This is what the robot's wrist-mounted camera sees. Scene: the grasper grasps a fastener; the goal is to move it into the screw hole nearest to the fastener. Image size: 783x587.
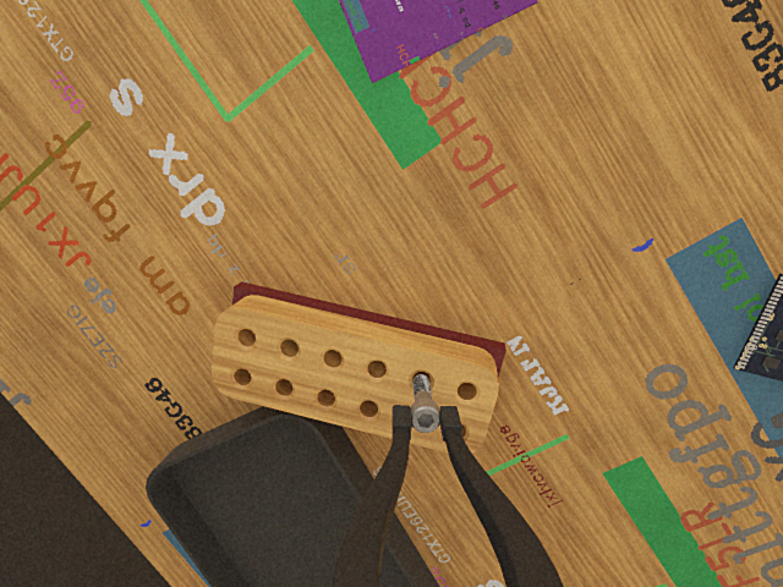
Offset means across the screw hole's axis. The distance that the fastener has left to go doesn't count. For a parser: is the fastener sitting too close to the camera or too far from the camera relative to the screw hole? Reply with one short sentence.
It is too close to the camera.

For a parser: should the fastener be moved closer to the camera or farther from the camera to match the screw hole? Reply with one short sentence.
It should be moved farther from the camera.

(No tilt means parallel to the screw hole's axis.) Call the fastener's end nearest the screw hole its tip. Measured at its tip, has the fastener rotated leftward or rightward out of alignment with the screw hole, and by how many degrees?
Leftward, 8°

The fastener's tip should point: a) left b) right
b

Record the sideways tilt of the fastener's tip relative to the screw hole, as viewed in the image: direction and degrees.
Left, 8°
